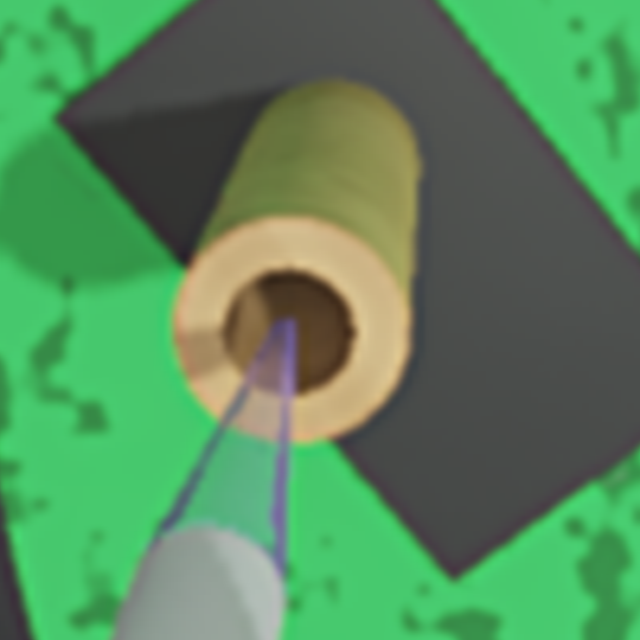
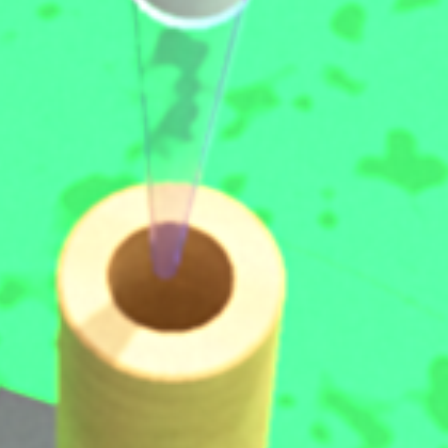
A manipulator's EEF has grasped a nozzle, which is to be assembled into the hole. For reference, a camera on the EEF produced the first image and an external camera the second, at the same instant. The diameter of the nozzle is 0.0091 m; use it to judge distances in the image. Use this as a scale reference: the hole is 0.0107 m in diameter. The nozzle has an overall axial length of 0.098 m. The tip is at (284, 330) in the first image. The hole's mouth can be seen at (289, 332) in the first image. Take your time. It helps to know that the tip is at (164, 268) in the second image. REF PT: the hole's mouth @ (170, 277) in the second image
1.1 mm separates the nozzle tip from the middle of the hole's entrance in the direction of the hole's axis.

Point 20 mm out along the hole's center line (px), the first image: (270, 409)
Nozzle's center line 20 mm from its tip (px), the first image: (256, 425)
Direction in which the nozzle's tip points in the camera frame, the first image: [0.03, -0.48, 0.87]
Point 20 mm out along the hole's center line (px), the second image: (178, 145)
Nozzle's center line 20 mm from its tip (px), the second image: (174, 151)
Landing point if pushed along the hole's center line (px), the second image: (164, 274)
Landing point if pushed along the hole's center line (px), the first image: (285, 326)

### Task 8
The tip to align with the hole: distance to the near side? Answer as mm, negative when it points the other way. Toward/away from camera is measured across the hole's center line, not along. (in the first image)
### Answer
-0.4

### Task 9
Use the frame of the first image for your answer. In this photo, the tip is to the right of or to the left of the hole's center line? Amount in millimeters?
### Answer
Left, 0.4 mm

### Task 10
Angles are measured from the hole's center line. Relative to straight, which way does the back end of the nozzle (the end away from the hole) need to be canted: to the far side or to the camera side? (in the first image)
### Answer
Camera side

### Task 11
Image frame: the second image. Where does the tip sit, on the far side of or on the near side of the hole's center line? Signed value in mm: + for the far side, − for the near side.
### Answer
+0.2

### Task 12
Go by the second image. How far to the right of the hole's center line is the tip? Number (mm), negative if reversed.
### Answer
-0.5
